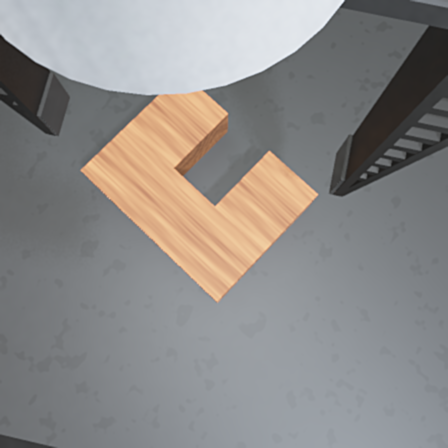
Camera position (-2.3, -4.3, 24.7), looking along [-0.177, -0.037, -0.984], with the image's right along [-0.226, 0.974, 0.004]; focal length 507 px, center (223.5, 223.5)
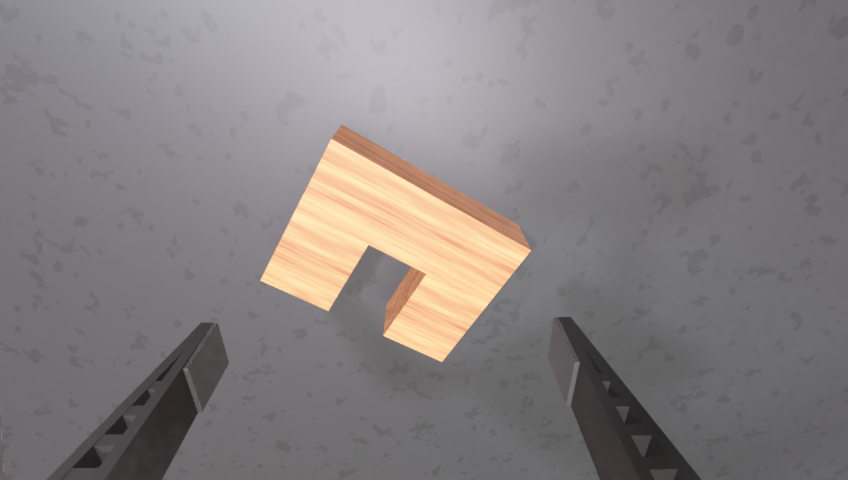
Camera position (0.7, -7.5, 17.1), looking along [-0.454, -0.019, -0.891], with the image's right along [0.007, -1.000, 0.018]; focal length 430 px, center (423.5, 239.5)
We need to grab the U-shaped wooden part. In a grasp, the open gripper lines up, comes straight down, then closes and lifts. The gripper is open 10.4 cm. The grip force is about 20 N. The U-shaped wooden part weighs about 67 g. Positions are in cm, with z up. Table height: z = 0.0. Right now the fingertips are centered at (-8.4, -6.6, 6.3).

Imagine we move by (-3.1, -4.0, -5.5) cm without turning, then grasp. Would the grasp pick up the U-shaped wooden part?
Yes

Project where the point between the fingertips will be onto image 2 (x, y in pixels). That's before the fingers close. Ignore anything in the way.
(481, 313)

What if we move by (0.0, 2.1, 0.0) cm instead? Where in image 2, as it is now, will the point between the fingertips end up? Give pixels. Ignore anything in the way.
(322, 340)

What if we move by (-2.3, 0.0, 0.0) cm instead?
(390, 392)

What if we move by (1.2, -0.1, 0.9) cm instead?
(388, 328)

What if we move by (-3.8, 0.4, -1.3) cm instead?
(382, 396)
